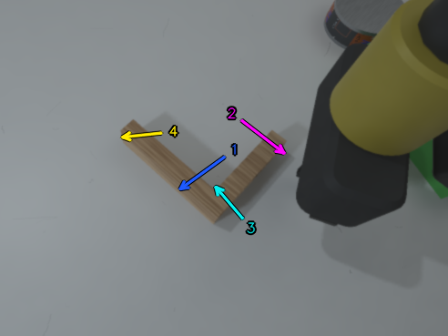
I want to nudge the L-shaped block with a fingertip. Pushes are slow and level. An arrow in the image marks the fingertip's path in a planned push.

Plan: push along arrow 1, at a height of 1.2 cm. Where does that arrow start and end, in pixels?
From [224, 157] to [180, 188]

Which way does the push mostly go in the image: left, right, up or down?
left

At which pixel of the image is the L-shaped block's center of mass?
[203, 170]

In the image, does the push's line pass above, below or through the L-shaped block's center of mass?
Through it

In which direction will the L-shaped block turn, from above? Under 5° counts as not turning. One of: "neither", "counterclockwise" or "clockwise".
neither
